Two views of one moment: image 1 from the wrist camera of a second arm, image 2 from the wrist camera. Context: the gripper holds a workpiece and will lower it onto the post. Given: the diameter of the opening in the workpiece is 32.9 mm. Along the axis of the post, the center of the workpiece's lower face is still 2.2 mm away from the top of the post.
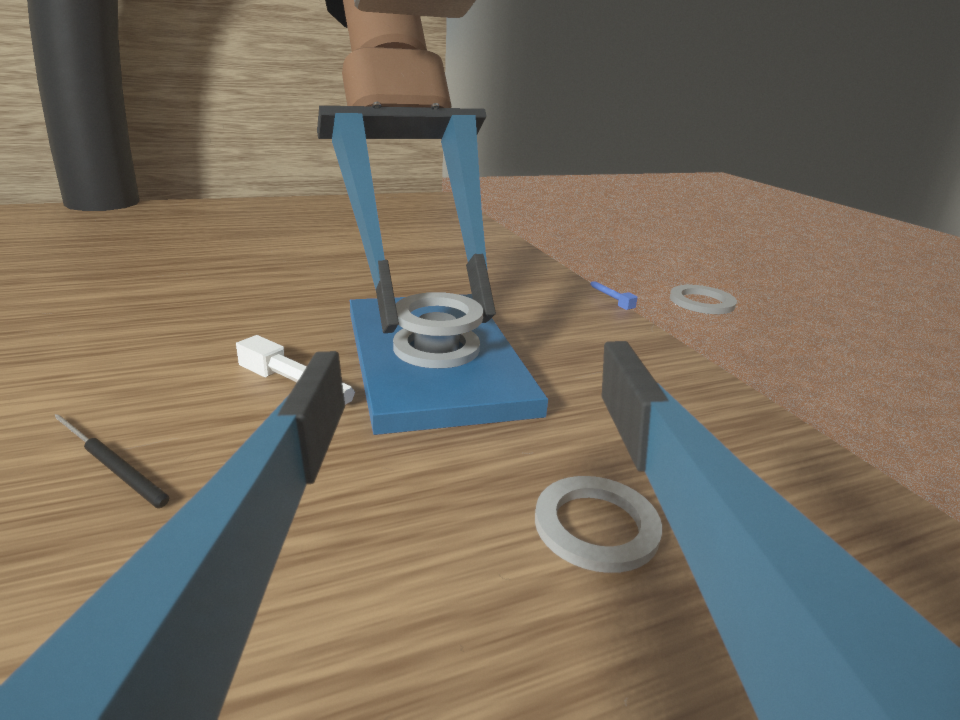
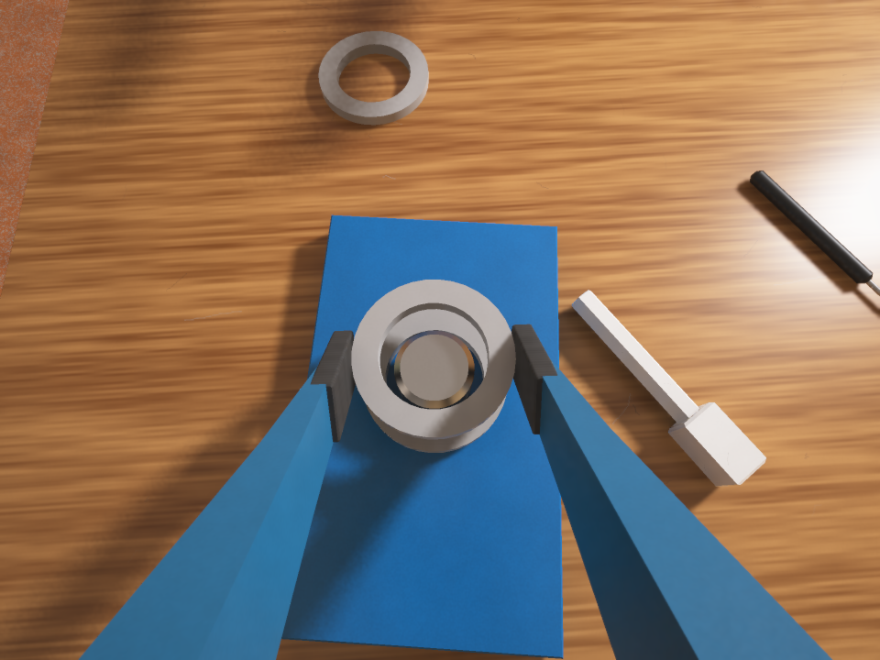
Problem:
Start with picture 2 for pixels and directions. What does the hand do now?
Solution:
It's lined up and straight, so slide it straight on.
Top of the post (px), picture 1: (437, 319)
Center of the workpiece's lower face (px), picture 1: (438, 317)
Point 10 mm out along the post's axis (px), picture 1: (437, 302)
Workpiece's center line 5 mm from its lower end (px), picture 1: (438, 308)
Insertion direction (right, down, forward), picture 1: [-0.06, 0.89, 0.45]
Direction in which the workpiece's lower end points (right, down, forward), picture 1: [-0.05, 0.89, 0.46]
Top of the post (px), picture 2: (434, 366)
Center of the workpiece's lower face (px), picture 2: (433, 359)
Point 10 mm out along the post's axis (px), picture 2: (433, 357)
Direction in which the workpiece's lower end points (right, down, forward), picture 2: [0.00, 0.32, 0.95]
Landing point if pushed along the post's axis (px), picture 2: (433, 361)
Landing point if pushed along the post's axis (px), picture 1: (438, 320)
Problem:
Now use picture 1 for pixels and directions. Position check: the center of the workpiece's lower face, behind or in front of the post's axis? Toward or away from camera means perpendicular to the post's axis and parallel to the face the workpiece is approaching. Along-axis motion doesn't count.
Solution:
In front
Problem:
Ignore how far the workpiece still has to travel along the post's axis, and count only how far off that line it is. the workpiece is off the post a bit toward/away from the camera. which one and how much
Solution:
toward, 2 mm
